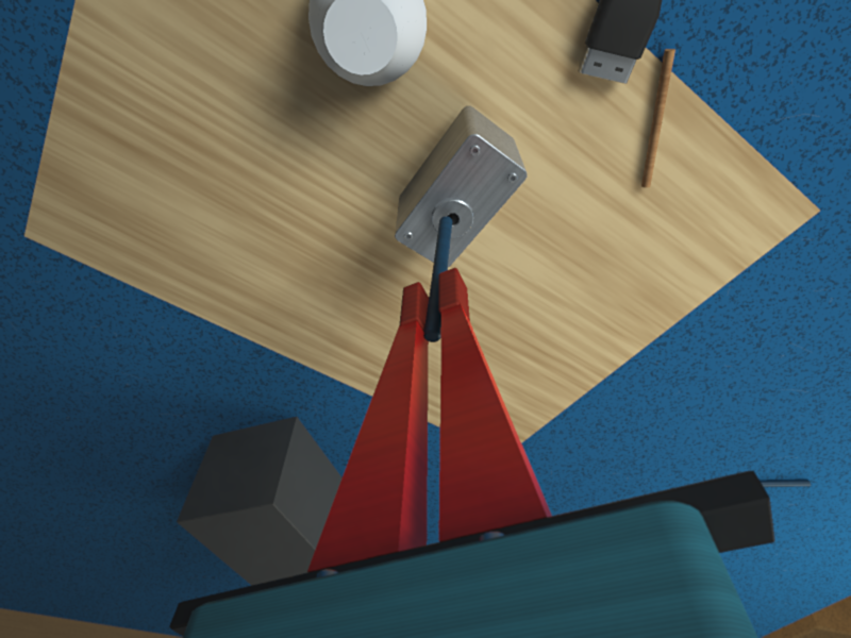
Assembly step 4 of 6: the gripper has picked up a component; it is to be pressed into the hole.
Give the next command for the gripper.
Swing the component's back end 5 degrees right and 3 degrees toward the camera, pivoting on its tip. Move the component 3.0 mm right and 1.4 mm away from the camera. Then slide it straight in.

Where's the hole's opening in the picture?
[452, 219]

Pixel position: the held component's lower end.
[445, 221]

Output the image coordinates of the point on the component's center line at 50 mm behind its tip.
[437, 293]

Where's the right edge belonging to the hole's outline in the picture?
[459, 219]

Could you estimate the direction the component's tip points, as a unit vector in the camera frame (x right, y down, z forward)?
[0.10, -0.66, 0.74]

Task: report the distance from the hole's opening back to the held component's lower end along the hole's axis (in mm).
3.7 mm

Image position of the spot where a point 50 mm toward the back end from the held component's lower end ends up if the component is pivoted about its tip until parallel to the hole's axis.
[449, 286]

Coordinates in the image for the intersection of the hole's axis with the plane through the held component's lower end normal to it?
[453, 223]

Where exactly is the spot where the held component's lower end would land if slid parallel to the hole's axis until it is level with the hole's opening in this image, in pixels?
[445, 217]

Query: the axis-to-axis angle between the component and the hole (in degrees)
6 degrees

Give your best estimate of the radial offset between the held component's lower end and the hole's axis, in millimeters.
3.3 mm
